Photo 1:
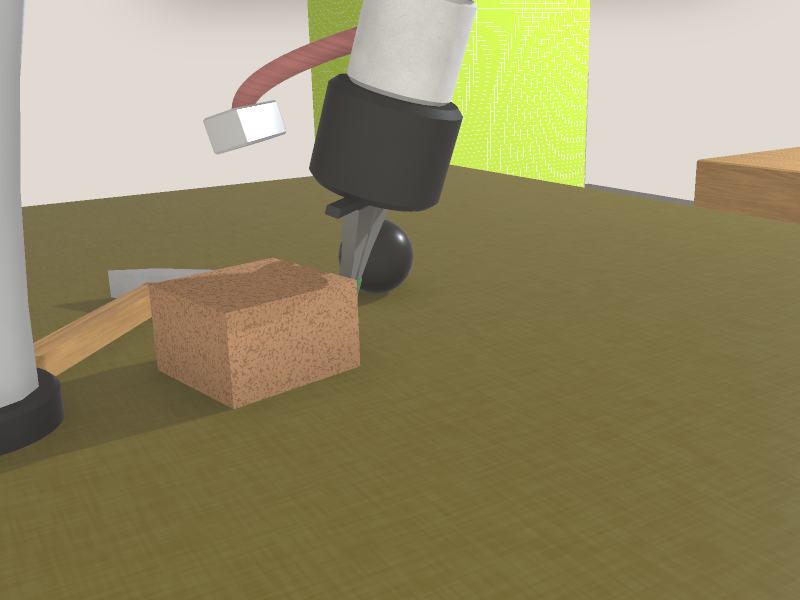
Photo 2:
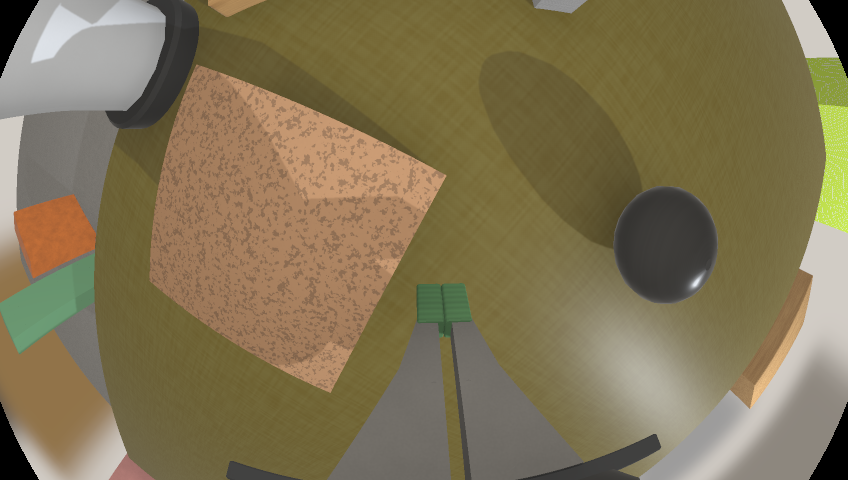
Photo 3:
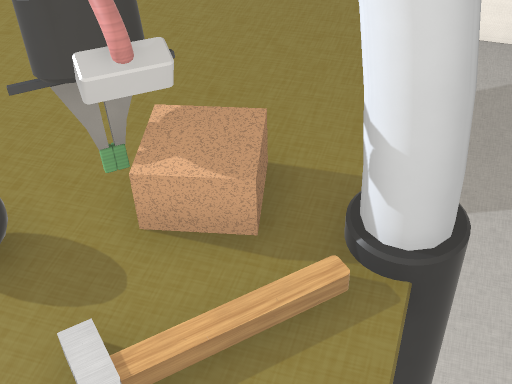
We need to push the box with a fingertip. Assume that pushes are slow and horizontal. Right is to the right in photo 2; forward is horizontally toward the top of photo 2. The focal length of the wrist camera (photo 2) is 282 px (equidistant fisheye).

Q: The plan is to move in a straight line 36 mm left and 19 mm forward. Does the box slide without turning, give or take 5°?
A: Yes
